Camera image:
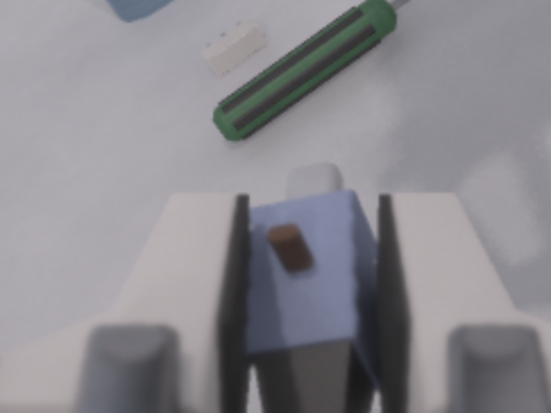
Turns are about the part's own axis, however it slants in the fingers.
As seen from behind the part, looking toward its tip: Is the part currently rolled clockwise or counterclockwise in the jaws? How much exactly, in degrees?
counterclockwise, 16.7 degrees
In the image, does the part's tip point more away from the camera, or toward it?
away
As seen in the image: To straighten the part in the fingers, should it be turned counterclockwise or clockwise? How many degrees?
clockwise, 16.7 degrees
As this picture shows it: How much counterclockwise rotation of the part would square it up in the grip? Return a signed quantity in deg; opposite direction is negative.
-16.7
